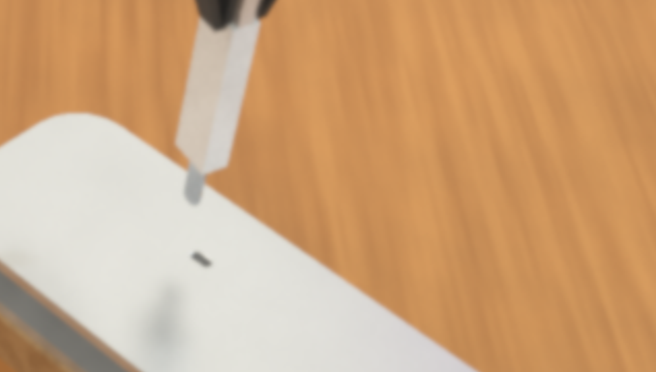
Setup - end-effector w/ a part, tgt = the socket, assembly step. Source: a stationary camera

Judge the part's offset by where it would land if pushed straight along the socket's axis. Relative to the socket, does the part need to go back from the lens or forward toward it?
Forward toward the lens, 2 mm.

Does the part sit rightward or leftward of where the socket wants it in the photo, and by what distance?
Leftward, 4 mm
